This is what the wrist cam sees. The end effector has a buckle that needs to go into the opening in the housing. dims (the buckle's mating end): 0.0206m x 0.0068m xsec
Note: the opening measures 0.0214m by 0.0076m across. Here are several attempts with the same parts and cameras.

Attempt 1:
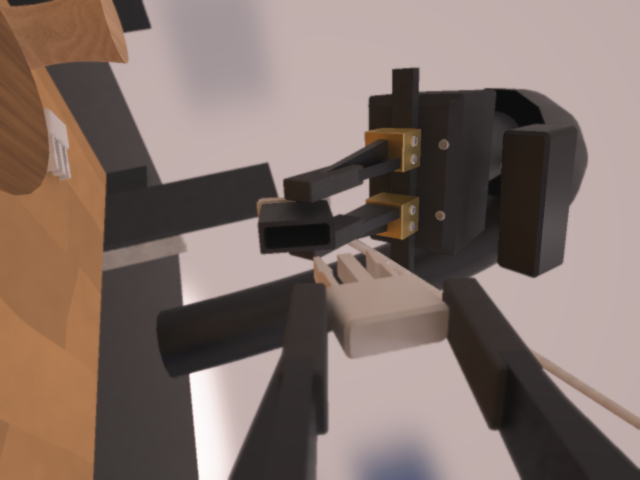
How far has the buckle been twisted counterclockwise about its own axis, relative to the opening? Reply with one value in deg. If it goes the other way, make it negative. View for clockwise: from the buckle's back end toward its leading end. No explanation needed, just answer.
0
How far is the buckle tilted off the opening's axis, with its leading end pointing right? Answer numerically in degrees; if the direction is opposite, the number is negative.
-10
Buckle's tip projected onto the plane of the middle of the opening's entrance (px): (338, 248)

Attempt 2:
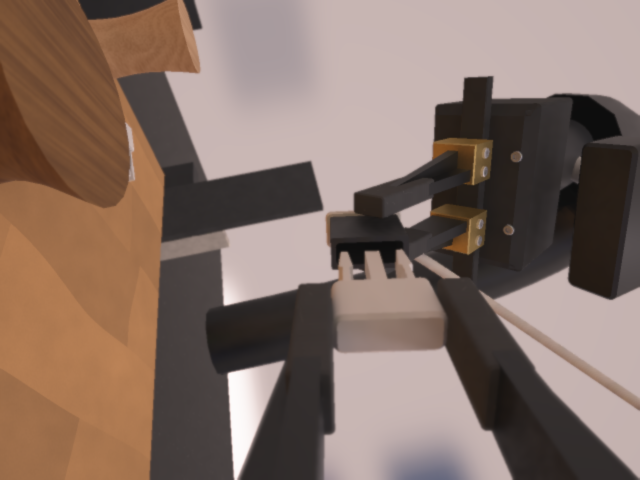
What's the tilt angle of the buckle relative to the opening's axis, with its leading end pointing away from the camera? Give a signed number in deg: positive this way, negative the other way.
0
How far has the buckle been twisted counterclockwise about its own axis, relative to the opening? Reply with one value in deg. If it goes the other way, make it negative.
0
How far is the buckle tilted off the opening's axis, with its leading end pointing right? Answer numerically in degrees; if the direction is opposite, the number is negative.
0
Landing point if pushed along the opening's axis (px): (369, 252)

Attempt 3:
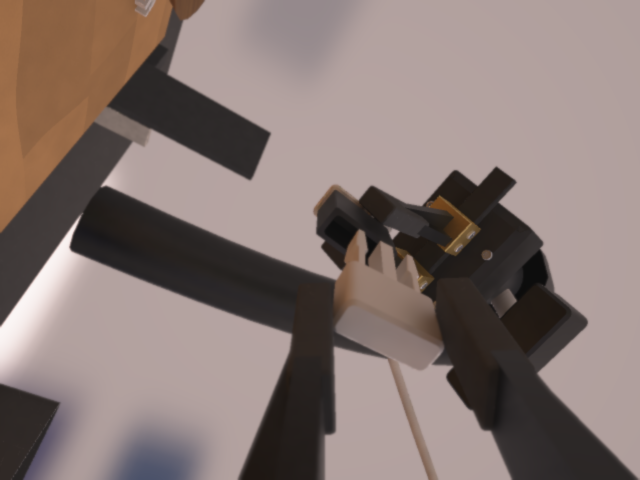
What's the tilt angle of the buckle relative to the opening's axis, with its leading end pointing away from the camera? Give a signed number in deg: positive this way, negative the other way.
-5
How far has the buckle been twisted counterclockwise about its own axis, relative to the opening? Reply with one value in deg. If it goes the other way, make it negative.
+10
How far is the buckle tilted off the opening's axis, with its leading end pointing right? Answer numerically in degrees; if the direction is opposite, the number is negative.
+5
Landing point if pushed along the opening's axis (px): (378, 245)
